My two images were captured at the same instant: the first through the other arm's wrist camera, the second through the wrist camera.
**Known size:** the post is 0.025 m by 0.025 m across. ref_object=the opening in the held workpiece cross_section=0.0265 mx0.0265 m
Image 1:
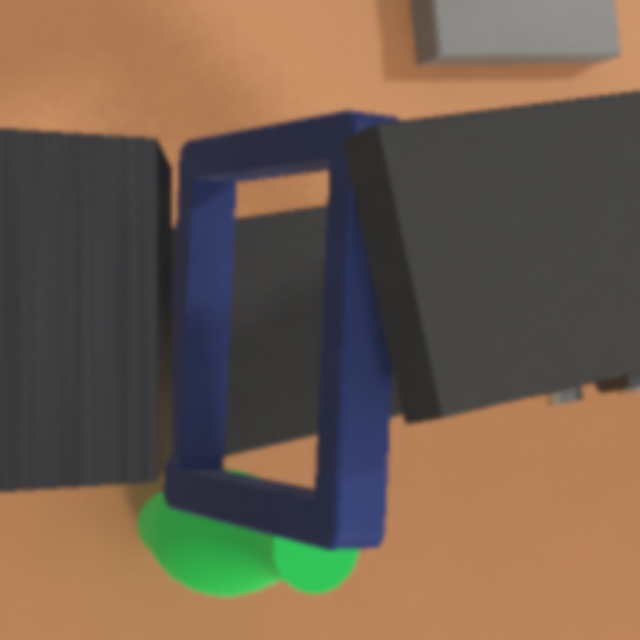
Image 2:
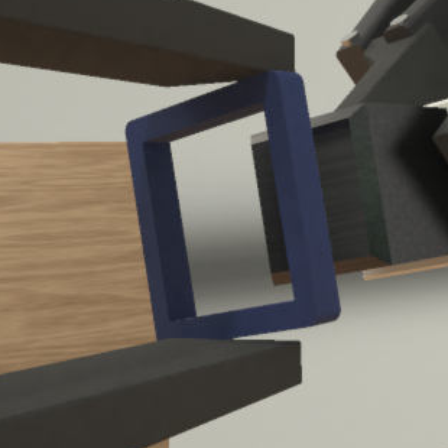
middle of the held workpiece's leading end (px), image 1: [248, 326]
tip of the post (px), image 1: [120, 310]
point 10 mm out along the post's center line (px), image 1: [238, 310]
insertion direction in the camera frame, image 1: [-0.80, 0.00, -0.60]
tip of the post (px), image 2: [308, 198]
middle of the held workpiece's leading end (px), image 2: [240, 214]
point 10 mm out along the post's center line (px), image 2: [255, 201]
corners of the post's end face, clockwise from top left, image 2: [250, 144], [348, 117], [370, 255], [270, 274]
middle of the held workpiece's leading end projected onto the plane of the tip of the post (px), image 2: [303, 209]
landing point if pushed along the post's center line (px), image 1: [113, 327]
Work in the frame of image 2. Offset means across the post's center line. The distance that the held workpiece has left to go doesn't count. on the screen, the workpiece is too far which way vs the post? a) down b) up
a
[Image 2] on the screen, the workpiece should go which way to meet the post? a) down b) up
b
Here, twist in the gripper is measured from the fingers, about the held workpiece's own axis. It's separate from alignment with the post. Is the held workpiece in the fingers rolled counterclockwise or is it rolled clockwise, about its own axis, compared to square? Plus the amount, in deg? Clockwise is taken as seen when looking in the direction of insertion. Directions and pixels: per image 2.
8° counterclockwise
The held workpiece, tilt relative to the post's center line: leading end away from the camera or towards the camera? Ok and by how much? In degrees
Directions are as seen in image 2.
3° towards
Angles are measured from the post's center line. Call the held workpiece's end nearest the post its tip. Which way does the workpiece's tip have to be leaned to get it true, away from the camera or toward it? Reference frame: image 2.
Away
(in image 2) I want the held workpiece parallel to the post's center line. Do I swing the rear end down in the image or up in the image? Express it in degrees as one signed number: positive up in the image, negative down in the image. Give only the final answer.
0
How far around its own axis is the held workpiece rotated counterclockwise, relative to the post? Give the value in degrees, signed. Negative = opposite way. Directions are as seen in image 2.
0
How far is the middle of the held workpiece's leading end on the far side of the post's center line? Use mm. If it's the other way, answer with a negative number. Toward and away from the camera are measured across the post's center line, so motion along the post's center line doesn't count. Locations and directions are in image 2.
1.2
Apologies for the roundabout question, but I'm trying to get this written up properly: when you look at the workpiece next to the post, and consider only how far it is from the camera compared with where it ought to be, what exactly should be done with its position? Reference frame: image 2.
Move it closer to the camera
